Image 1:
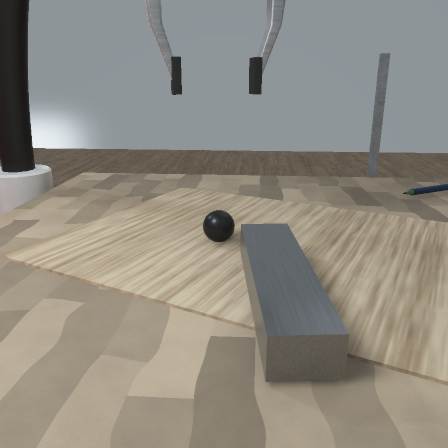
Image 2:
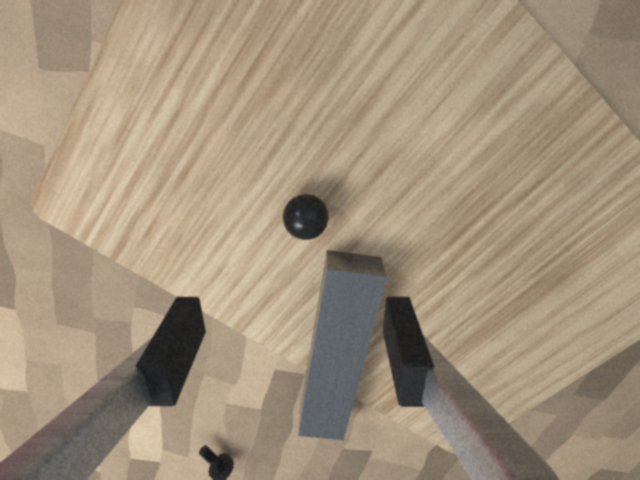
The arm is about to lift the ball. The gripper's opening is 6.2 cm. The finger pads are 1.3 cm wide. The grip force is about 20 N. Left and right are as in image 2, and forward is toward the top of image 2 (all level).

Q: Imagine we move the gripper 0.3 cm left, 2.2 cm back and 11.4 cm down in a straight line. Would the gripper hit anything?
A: No
